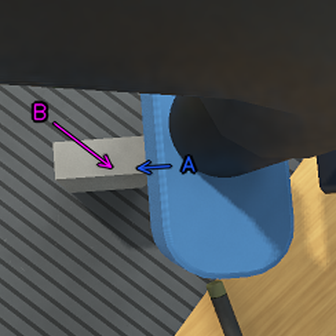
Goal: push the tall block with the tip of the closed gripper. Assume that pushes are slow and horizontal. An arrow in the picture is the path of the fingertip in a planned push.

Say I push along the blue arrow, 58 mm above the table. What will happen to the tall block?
It slides along with almost no turn.
